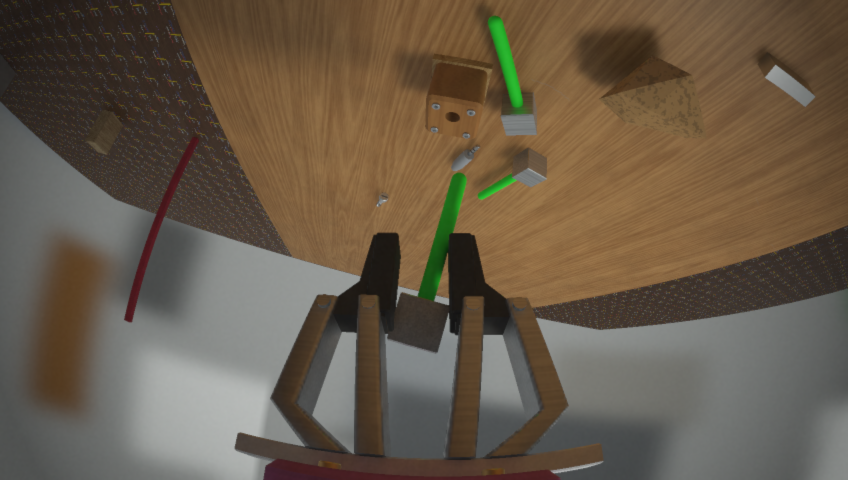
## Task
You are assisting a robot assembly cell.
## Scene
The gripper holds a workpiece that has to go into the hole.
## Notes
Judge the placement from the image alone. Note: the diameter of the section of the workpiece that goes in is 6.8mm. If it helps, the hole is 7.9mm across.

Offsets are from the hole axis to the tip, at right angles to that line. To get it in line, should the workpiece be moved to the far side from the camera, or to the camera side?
To the far side from the camera, 6 mm.
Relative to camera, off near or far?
Near
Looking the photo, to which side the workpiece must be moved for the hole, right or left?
Left
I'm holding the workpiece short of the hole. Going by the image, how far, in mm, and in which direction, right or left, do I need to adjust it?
9 mm, left
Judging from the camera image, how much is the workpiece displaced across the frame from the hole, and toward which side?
9 mm toward the right
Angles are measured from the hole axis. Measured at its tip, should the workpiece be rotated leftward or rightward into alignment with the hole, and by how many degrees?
Leftward, 4°
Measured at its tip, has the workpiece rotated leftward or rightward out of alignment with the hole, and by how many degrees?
Rightward, 4°
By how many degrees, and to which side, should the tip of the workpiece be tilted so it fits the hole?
4° to the left
